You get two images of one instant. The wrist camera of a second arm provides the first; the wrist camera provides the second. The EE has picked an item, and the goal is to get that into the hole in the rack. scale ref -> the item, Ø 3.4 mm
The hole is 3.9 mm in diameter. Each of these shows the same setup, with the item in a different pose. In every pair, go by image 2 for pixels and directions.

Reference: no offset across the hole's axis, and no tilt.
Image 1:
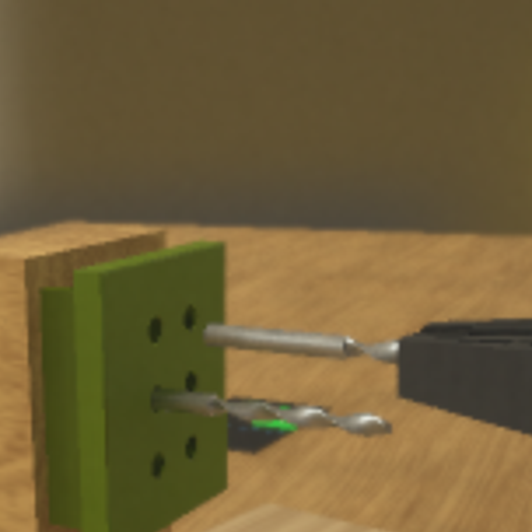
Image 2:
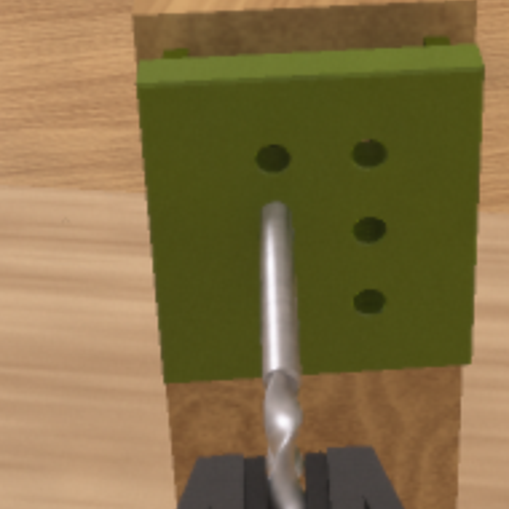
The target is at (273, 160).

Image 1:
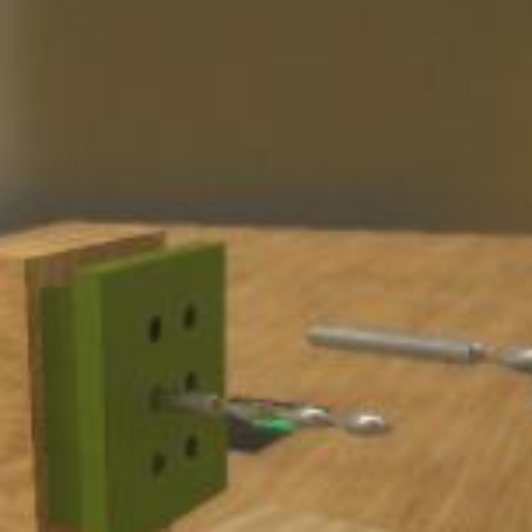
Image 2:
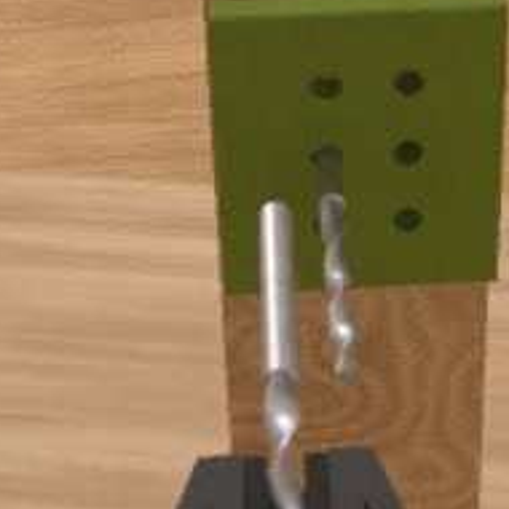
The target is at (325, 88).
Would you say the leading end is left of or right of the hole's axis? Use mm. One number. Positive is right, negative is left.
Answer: -7

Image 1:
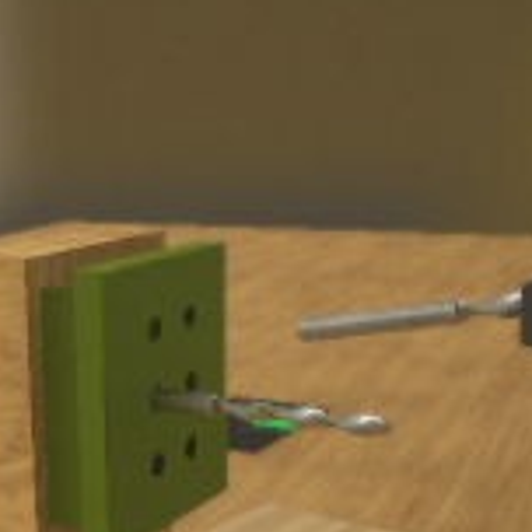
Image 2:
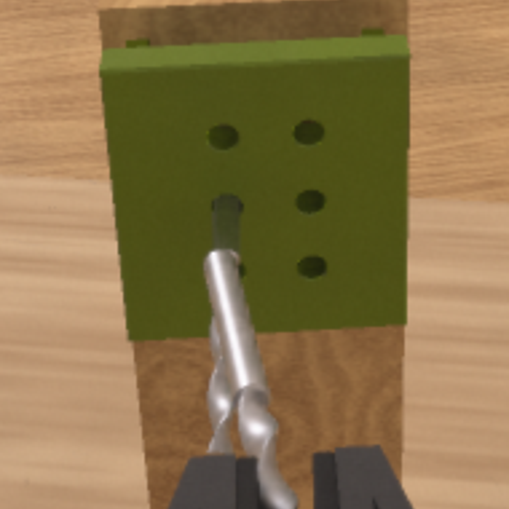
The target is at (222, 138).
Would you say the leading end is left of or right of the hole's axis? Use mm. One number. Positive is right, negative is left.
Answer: 0

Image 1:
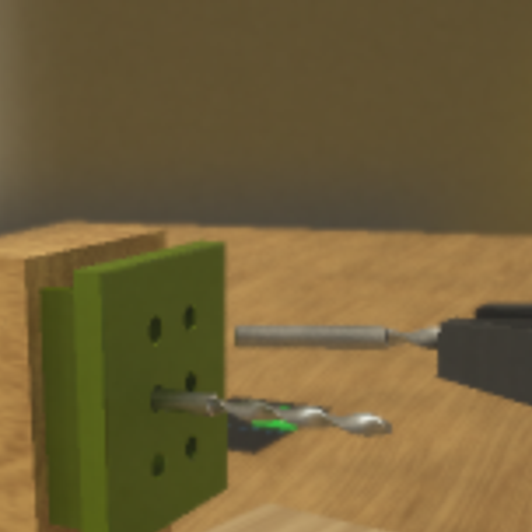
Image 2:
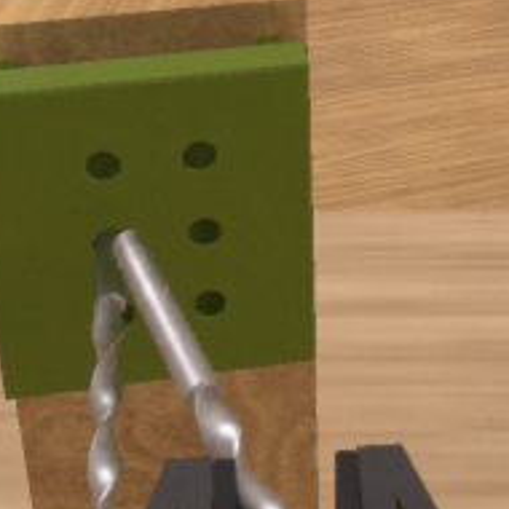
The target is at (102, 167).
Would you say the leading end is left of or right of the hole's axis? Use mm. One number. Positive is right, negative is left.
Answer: 3

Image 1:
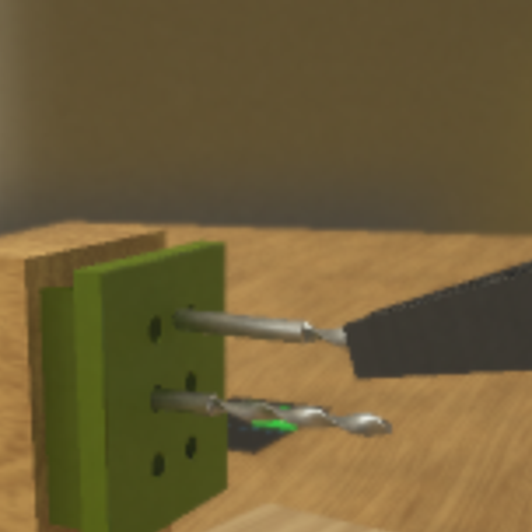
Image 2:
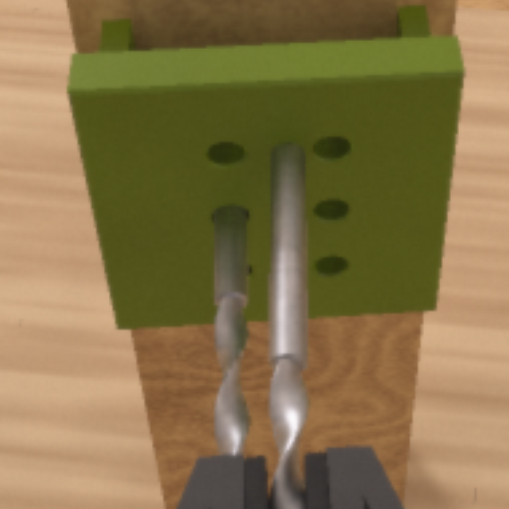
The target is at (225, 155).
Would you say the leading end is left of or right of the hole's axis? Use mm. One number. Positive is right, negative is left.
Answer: 6

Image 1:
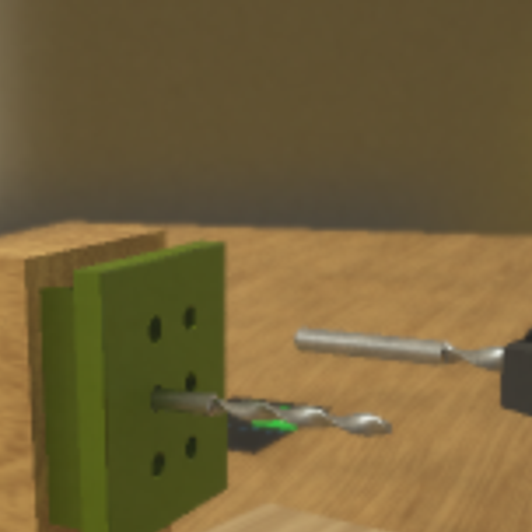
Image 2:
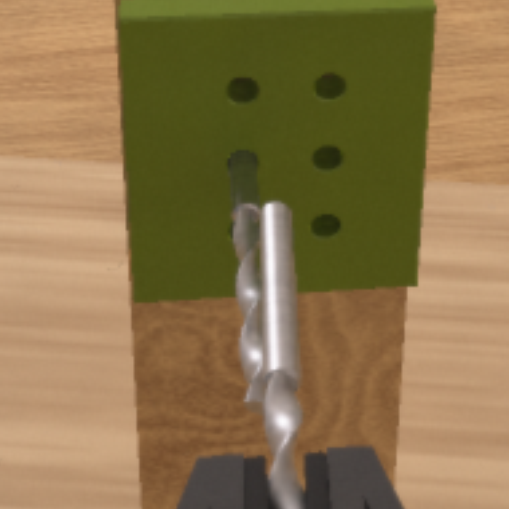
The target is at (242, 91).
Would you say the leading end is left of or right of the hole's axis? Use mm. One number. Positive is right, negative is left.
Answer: 2
